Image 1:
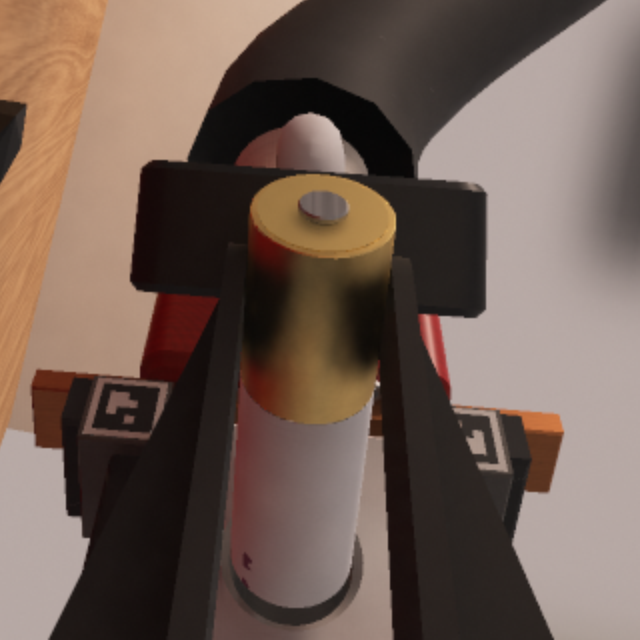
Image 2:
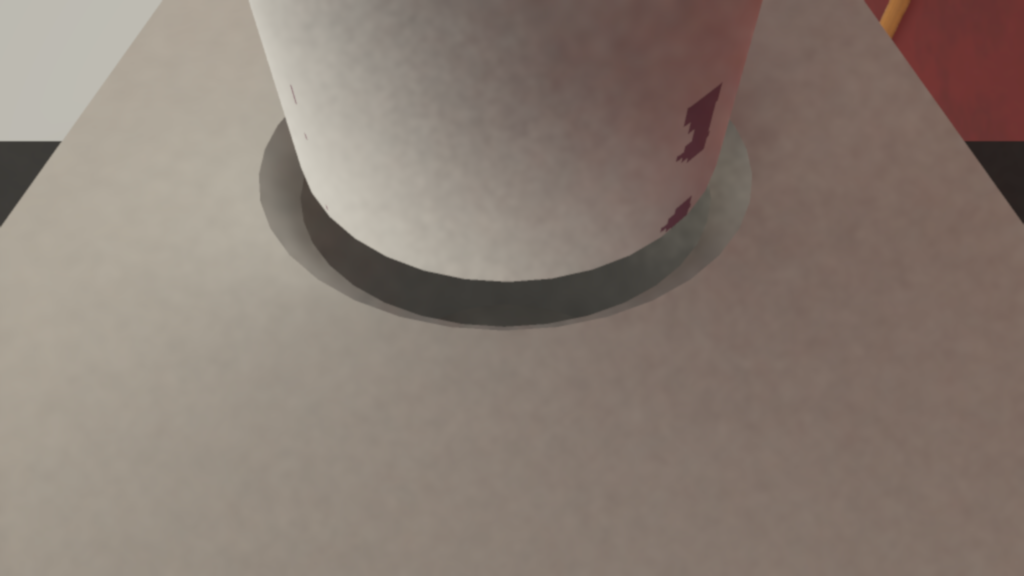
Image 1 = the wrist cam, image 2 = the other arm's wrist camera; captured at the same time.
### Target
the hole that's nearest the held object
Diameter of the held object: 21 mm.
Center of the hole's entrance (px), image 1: (291, 555)
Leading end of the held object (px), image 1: (290, 551)
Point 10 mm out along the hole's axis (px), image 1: (294, 521)
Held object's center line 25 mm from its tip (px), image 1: (300, 444)
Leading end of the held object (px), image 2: (508, 122)
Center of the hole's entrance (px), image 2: (505, 149)
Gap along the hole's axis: 1.5 mm
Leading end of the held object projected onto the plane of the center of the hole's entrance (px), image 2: (508, 146)
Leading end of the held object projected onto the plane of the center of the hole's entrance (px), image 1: (290, 556)

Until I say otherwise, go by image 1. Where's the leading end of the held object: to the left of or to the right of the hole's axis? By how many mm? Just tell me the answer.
0.2 mm left

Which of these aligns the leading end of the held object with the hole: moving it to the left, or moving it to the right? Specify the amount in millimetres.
0.2 mm right

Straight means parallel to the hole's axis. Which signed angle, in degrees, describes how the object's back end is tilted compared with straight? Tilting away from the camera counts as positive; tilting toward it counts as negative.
+7°

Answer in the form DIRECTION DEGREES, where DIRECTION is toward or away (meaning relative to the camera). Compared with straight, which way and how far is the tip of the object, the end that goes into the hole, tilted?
toward 7
